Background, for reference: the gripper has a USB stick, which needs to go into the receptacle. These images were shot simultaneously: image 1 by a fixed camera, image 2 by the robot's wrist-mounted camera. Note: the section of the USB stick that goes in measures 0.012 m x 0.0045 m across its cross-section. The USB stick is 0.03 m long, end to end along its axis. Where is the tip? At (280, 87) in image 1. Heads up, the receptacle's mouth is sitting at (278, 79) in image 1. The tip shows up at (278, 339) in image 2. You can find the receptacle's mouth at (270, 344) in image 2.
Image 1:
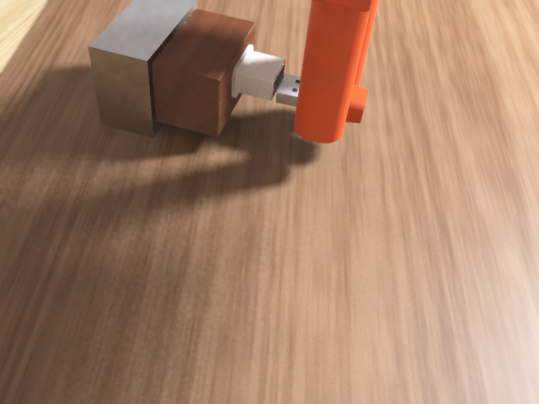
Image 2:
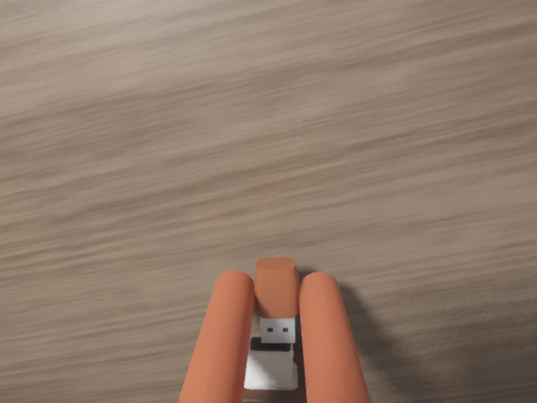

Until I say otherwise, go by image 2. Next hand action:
Swing the USB stick's rear end 3 deg to the right, pivoting on its tip. Move the USB stick 2.7 mm to the left and 1.2 mm nearer to the camera. Then slide it straight in.
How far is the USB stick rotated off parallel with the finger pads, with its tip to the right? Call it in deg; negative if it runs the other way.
+3
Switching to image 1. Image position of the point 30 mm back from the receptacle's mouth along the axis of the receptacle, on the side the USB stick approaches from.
(361, 100)
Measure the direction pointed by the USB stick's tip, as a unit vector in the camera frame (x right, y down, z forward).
[-0.97, -0.23, 0.11]
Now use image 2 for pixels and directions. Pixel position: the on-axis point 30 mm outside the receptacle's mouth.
(271, 269)
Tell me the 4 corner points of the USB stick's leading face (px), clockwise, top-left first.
(261, 334), (295, 334), (295, 343), (261, 343)
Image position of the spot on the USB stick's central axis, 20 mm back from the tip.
(276, 290)
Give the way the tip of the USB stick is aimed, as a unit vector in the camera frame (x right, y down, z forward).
[0.04, 0.95, 0.32]
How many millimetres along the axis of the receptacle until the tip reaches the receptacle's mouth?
1.4 mm
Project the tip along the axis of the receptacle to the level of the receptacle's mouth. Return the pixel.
(278, 342)
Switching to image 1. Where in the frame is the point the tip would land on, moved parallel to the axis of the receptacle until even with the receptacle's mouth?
(276, 86)
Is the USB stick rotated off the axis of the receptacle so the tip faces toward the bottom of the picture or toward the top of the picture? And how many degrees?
1 deg down
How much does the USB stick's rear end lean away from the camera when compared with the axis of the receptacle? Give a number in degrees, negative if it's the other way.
+2
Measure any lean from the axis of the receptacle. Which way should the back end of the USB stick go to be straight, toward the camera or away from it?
Toward the camera, by 2°.
